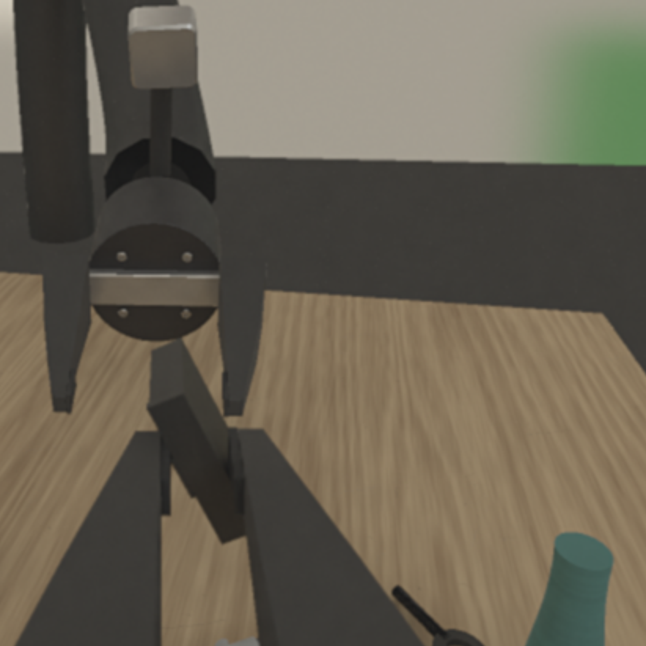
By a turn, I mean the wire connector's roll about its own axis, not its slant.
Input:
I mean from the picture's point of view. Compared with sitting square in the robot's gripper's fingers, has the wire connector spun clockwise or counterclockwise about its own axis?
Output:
counterclockwise
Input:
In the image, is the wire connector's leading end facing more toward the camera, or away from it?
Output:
away
